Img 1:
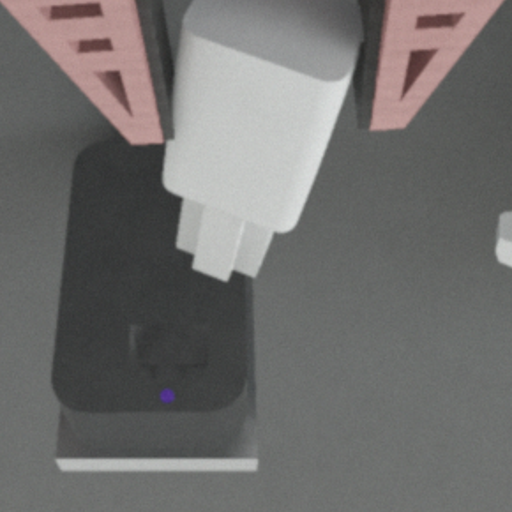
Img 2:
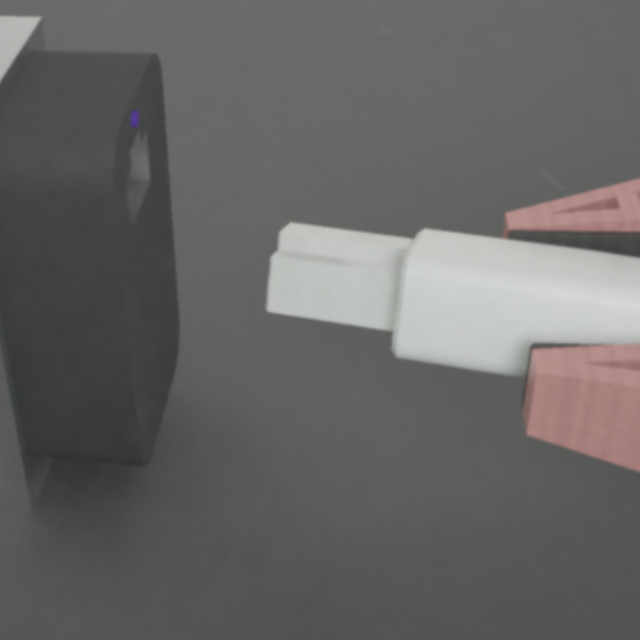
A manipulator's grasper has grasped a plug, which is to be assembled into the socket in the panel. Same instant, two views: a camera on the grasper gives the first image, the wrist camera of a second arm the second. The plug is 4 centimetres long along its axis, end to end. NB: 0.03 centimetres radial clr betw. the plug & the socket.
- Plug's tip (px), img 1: x=223, y=244
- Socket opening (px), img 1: x=168, y=344
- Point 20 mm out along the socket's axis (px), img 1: x=158, y=279
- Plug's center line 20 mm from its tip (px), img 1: x=245, y=152
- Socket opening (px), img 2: x=138, y=181
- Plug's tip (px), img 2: x=279, y=271
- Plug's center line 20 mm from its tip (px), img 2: x=450, y=296
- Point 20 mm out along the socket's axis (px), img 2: x=299, y=187
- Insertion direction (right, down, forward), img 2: [-0.98, -0.06, 0.18]
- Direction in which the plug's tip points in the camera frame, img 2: [-0.95, -0.15, 0.28]
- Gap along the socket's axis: 0.018 m
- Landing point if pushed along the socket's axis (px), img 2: x=128, y=263
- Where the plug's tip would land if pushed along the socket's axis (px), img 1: x=224, y=308
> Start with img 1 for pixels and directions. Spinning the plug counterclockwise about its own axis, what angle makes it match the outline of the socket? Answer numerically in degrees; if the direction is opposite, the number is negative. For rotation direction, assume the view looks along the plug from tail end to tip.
21
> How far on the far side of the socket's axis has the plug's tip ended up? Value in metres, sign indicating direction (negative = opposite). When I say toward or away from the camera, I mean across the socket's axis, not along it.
0.006
